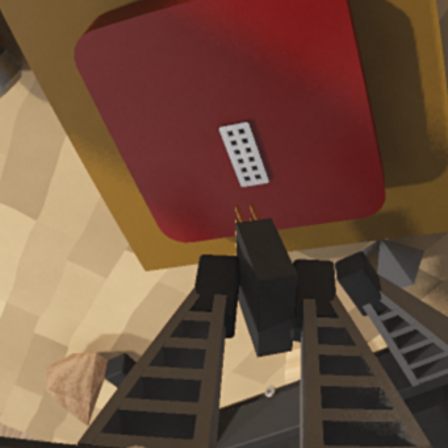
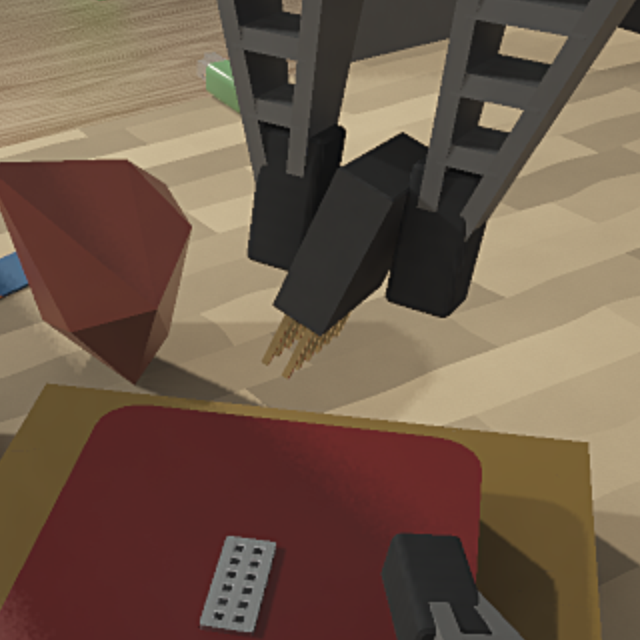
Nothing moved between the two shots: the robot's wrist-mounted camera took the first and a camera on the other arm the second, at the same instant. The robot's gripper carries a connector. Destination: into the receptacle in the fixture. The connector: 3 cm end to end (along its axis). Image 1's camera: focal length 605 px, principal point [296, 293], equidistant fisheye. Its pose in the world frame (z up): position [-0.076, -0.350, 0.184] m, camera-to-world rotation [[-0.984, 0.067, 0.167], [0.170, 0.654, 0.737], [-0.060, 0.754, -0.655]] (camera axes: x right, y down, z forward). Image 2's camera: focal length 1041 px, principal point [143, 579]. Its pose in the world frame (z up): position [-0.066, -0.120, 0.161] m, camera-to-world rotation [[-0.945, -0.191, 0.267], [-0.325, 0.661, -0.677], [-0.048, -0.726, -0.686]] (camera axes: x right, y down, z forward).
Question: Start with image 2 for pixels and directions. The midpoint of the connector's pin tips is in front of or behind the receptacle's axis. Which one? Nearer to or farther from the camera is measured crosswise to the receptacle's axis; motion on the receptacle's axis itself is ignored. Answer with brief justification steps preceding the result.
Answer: Image 2: tip at [301, 348], receptacle at [239, 581]
Image 1: tip at [244, 236], receptacle at [244, 155]
Let g be the gap along the axis, d the offset away from image 2's camera, and s the offset to the right in image 2
s ≈ 8.3 mm
In image 2 it looks 34.7 mm out along the axis: 0.72 g + 0.69 d - 0.02 s = 34.7
In image 1 it looks 19.0 mm out along the axis: 0.6 g - 0.65 d - 0.46 s = 19.0
Solving: g = 43.5 mm, d = 5.1 mm
Answer: Behind
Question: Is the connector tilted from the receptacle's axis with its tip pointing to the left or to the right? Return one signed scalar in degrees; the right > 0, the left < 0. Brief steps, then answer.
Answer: Tip at [301, 348]
20 mm back along its center line: [363, 229]
If it were straight, that would be at [309, 217]
The difference has a component of 54.5 px to the right
At about 7.53 px/mm, that's 54.5 / 7.53 = 7.2 mm
Its back end leans asin(7.2 / 20) = 21° that way, so its tip points to the left
Answer: -21
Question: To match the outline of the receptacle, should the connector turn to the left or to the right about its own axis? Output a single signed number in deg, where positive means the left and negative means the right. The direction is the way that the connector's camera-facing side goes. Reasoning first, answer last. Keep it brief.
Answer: Across its tip, its midline runs from [288, 339] to [314, 356]
Matched to the receptacle, that would run from [287, 341] to [315, 354]
So it's rolled about 18° to the left
Answer: -18
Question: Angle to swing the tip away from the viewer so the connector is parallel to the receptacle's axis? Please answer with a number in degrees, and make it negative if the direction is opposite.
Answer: -2
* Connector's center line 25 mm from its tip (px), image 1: [270, 304]
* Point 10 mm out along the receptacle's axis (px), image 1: [240, 175]
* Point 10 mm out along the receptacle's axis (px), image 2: [240, 538]
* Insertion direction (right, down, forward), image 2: [0.05, 0.73, 0.69]
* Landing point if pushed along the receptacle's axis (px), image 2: [287, 564]
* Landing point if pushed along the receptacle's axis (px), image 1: [262, 135]
